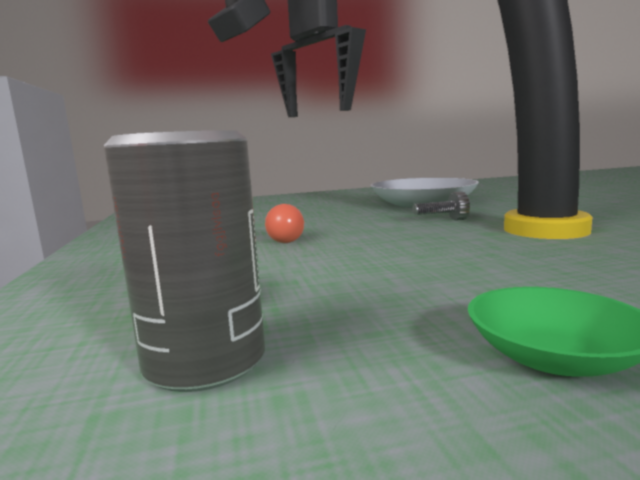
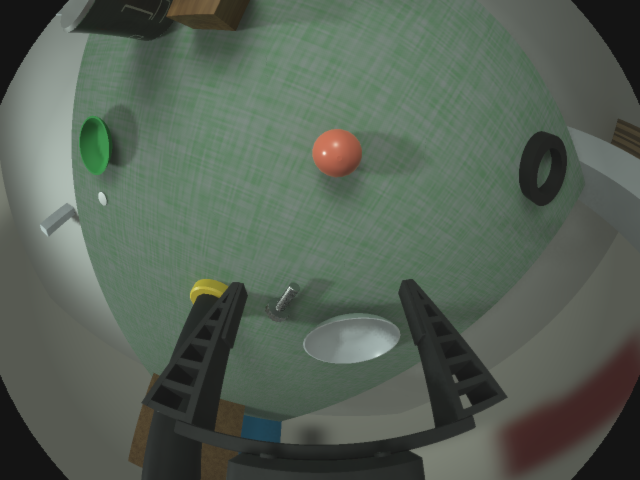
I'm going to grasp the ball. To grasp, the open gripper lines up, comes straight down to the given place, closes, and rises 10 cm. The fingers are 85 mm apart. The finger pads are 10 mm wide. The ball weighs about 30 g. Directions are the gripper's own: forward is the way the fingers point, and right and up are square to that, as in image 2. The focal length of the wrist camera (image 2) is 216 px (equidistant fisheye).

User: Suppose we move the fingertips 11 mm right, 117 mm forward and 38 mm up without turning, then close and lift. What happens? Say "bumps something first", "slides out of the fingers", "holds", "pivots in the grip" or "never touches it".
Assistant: holds

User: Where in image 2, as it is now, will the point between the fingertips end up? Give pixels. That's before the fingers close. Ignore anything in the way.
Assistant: [332, 162]

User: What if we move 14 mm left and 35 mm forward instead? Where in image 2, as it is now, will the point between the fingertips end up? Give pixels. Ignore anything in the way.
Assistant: [300, 250]

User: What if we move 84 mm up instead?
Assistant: [319, 114]

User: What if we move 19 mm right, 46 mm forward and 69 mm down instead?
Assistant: [344, 303]

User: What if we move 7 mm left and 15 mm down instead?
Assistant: [310, 307]

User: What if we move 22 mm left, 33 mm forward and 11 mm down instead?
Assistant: [290, 264]

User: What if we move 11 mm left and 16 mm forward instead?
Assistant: [304, 269]

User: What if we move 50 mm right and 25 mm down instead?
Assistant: [401, 312]

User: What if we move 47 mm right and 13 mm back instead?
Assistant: [413, 303]
